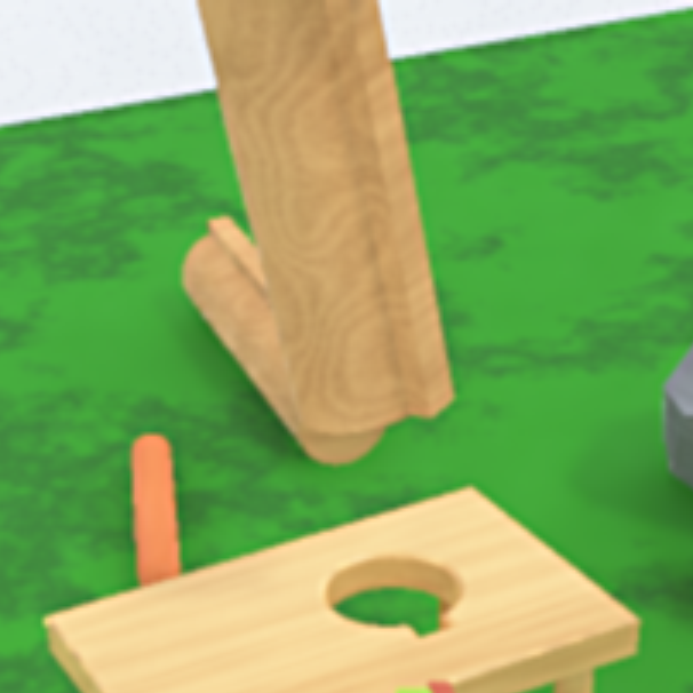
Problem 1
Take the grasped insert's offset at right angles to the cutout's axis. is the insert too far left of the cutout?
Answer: yes
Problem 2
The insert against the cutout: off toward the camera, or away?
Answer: toward the camera
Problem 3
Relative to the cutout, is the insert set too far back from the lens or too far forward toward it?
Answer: Too far forward toward the lens, 1.8 mm.
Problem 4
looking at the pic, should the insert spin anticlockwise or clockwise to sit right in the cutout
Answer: clockwise
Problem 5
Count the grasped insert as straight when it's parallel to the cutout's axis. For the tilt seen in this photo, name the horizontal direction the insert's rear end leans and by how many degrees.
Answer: Left, 11°
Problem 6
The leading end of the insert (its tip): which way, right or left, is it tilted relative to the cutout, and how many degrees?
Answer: Right, 11°
